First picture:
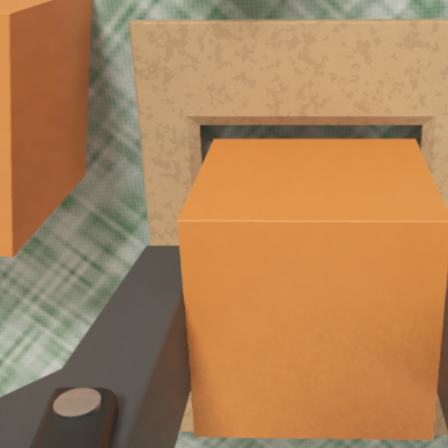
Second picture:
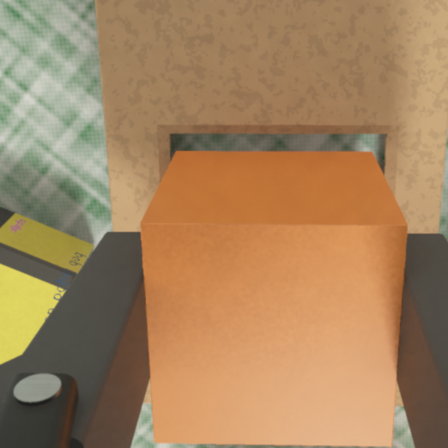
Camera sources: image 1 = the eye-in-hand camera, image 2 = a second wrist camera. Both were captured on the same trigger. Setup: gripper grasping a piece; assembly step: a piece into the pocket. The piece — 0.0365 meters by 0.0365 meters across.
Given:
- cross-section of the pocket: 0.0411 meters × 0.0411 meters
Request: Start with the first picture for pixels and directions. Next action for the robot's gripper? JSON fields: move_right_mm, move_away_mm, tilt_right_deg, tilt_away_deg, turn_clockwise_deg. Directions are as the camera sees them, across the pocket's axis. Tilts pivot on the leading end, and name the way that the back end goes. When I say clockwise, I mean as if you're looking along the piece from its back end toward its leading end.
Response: {"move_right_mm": -0.7, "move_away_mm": 0.4, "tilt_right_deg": 0, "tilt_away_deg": 0, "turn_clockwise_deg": 0}
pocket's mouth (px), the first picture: (310,229)
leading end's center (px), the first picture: (313,230)
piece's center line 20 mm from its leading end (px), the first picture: (313,281)
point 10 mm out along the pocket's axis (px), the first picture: (310,252)
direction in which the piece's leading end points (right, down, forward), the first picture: [0.03, -0.38, 0.92]
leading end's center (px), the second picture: (273,241)
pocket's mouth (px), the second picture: (276,237)
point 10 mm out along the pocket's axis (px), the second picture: (277,258)
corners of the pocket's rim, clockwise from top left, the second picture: (168,135), (388,135), (376,330), (177,328)
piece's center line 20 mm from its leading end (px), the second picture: (273,288)
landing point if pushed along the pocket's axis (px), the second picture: (273,238)
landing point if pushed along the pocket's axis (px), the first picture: (314,227)
